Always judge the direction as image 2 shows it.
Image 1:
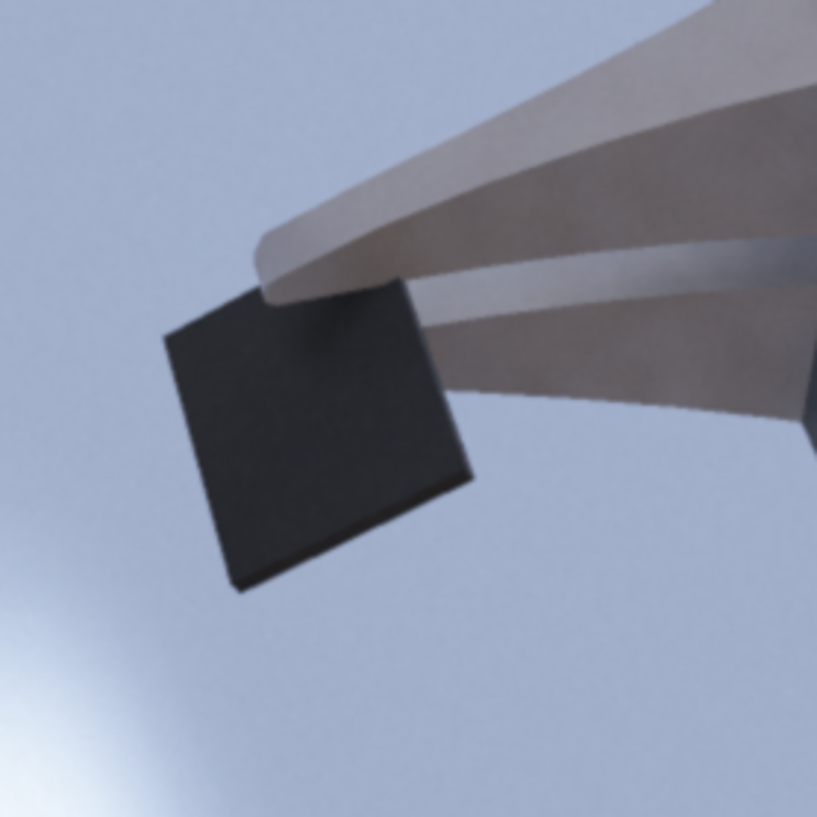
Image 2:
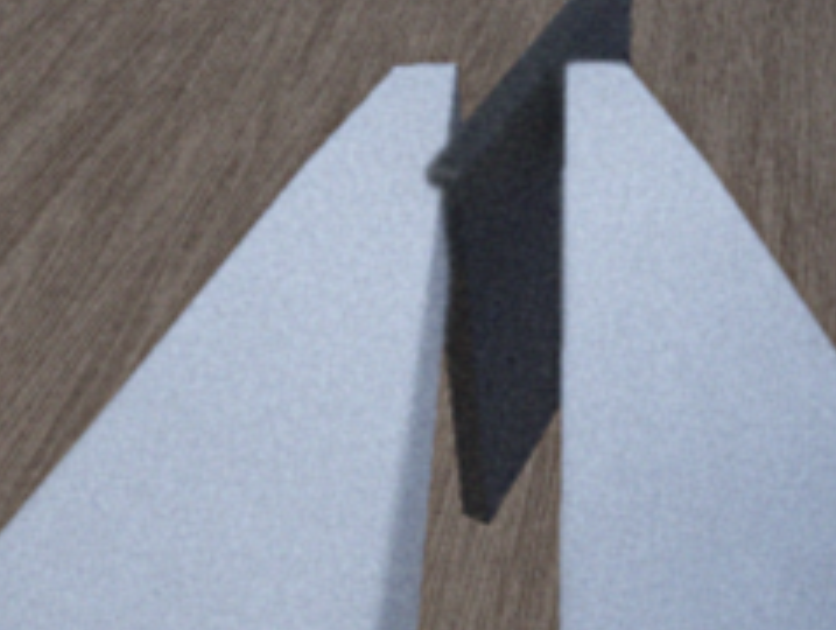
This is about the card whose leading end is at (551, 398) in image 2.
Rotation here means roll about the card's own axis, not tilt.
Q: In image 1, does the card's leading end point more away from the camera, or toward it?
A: toward
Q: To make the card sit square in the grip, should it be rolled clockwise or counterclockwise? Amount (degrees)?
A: counterclockwise, 25°
